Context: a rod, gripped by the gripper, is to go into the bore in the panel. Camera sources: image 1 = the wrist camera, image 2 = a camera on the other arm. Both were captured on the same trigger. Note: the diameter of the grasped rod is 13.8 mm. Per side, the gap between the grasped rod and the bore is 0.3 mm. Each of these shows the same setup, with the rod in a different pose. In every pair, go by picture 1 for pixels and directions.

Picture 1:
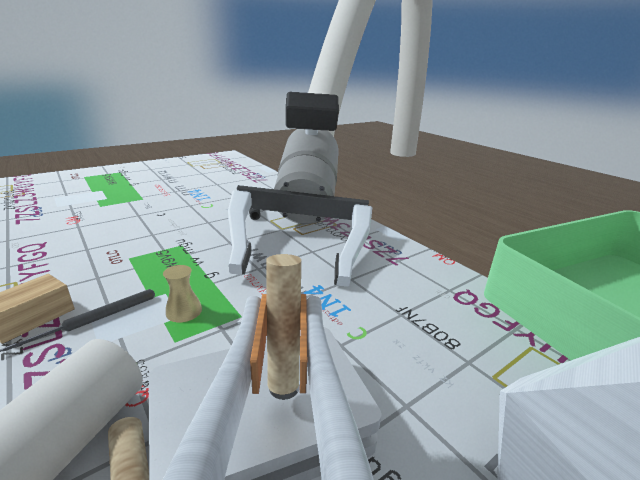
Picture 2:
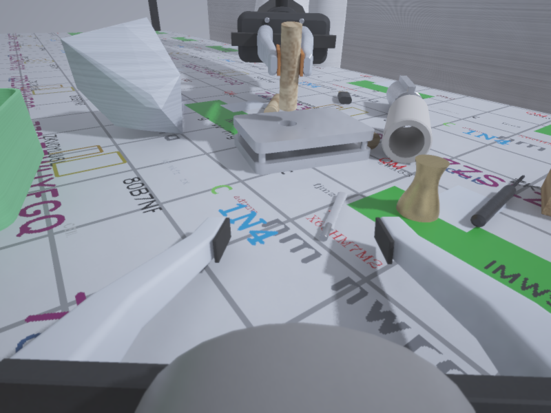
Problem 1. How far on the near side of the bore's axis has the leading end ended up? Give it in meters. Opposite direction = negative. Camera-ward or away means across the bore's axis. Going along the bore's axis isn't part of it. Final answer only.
0.0072

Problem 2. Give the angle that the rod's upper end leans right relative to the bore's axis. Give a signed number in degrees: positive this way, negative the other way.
1

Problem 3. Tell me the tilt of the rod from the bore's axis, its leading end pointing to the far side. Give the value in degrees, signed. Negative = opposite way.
-10

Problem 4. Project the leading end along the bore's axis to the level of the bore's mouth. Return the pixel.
x=283, y=399

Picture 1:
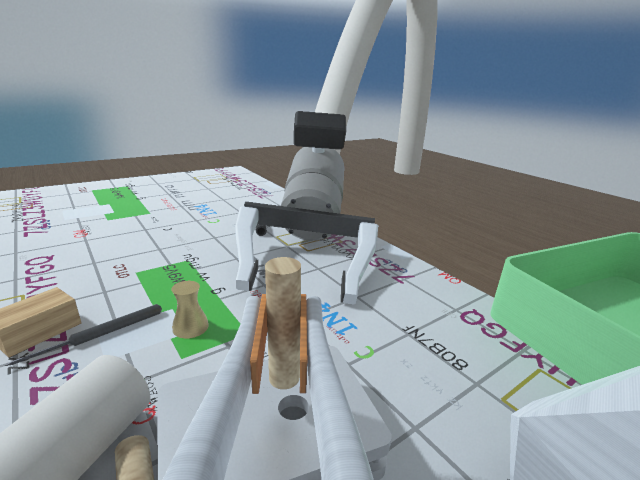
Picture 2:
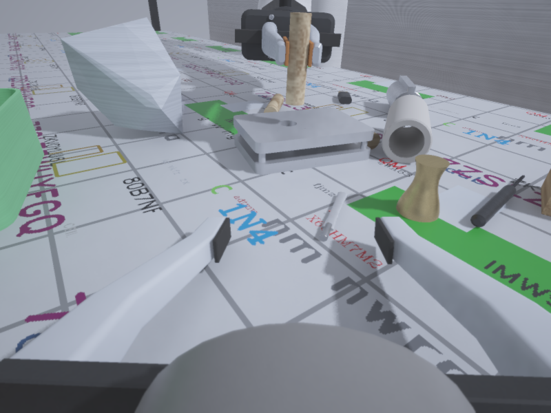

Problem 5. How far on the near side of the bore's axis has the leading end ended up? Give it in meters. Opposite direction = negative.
-0.0023

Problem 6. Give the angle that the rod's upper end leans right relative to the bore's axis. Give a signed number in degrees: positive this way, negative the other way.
-1

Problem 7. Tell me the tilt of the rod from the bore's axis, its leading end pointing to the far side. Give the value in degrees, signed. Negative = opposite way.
0

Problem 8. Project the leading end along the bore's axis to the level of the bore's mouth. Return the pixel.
x=284, y=403
